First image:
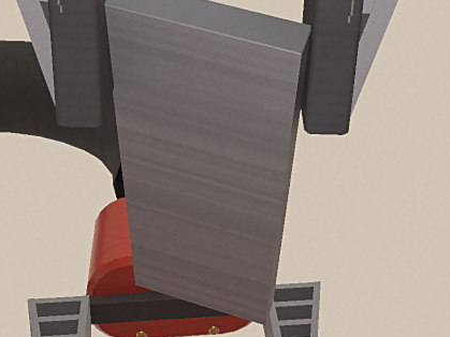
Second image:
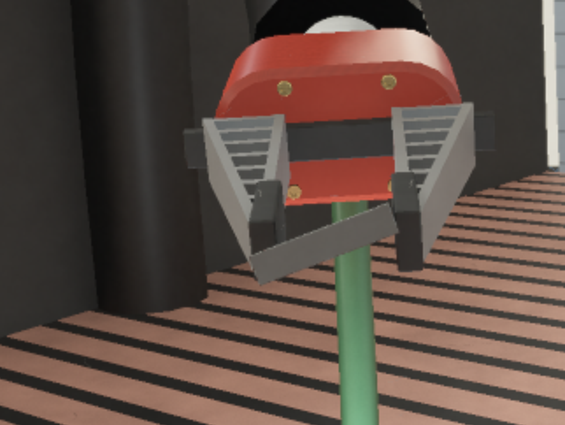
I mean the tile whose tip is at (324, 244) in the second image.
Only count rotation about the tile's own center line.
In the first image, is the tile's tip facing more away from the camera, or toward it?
away
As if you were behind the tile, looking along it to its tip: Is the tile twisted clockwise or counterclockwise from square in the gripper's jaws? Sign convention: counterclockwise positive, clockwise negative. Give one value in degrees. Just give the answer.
-17
